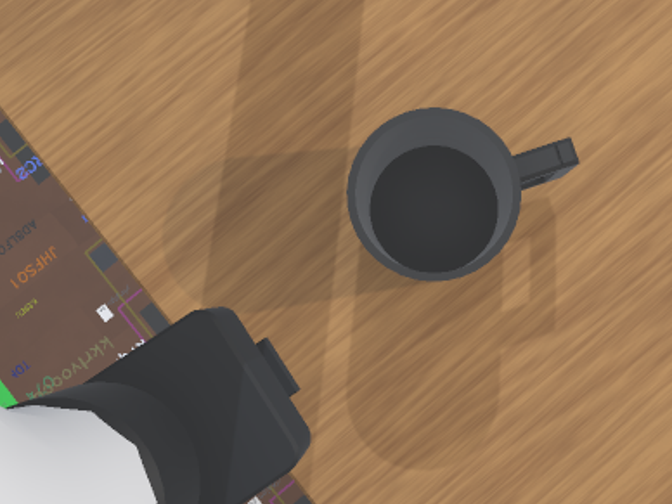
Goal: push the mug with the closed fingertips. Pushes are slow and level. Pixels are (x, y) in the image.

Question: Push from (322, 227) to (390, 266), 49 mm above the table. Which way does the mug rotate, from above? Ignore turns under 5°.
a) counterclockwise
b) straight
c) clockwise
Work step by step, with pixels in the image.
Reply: In the image, it goes mostly right.
The center of mass is at (447, 199).
The push's line passes below the center of mass.
Pushing right, below the center of mass, turns it counterclockwise.
Answer: a
